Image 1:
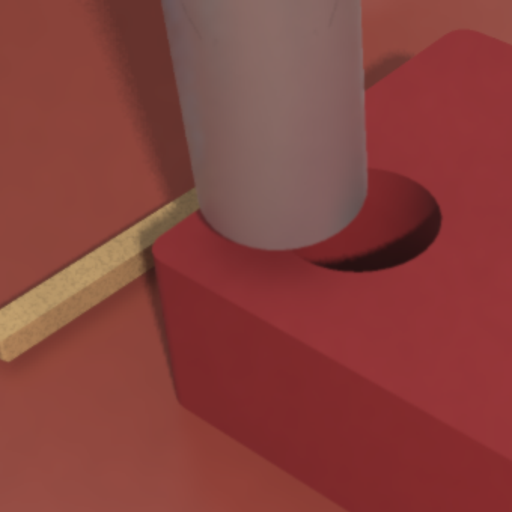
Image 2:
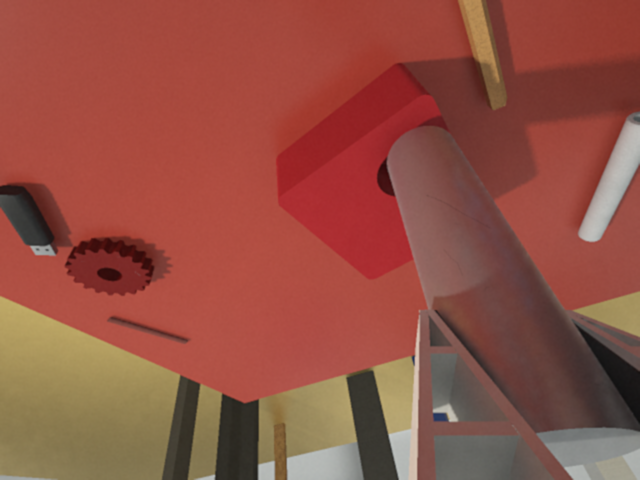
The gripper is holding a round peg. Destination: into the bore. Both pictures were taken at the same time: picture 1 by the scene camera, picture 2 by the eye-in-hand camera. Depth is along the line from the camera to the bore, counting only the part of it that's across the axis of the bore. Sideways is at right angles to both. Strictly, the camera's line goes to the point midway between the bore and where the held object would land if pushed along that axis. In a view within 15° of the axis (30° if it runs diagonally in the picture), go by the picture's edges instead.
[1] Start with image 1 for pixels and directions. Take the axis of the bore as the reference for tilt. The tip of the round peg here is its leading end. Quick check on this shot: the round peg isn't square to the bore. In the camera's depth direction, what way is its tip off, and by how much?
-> Away from the camera, 7°
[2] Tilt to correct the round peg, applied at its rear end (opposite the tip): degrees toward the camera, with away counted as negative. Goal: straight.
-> -7°
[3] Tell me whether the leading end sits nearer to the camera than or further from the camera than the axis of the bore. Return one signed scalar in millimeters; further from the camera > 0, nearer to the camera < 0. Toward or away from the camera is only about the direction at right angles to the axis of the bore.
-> -2
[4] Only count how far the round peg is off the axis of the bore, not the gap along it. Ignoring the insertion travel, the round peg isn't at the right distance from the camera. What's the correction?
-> Move it farther from the camera.
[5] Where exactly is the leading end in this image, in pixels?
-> (282, 187)
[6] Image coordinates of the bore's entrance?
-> (358, 217)
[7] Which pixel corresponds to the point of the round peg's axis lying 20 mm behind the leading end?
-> (273, 102)
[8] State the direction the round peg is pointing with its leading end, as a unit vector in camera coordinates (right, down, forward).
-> [0.03, 0.61, 0.79]
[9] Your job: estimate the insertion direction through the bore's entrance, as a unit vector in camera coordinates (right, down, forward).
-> [0.01, 0.71, 0.71]
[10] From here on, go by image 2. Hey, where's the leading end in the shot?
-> (421, 158)
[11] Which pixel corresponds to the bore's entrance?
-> (407, 172)
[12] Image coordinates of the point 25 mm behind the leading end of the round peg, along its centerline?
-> (435, 189)
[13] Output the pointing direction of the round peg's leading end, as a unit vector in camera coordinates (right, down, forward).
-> [0.00, -0.69, 0.72]
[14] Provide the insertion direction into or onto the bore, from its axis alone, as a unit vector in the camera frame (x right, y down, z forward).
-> [-0.12, -0.72, 0.68]
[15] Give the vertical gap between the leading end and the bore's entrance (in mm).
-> 9
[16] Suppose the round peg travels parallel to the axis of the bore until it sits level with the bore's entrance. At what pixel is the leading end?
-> (414, 147)
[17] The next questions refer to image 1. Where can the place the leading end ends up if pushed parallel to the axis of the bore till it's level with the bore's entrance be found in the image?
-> (285, 226)
